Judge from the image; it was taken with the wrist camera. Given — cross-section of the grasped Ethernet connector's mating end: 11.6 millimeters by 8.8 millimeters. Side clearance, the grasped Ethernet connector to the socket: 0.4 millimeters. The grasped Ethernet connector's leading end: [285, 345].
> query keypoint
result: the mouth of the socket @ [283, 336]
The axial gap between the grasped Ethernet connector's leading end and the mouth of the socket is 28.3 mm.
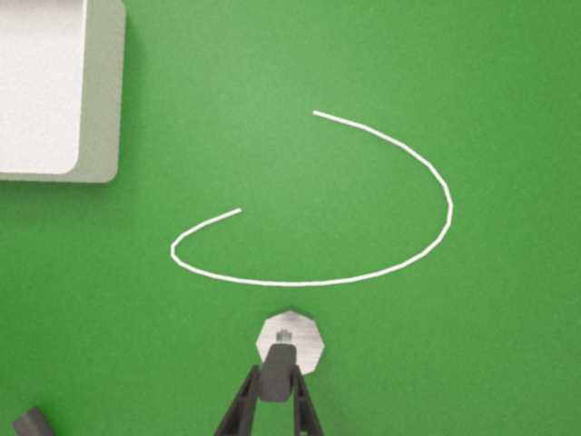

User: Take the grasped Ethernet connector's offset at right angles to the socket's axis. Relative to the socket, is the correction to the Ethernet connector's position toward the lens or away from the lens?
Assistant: Away from the lens
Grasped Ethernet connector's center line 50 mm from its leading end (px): [275, 382]
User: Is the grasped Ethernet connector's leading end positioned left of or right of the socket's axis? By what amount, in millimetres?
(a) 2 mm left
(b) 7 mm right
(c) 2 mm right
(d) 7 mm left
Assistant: c
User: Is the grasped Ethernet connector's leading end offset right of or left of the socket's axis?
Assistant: Right
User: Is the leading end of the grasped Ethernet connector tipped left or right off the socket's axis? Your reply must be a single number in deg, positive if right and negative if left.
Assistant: +2.6
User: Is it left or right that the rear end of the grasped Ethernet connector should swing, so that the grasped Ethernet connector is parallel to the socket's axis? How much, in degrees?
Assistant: Right, 2.6°
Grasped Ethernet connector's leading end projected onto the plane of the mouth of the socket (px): [287, 330]
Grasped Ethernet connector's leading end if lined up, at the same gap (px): [280, 352]
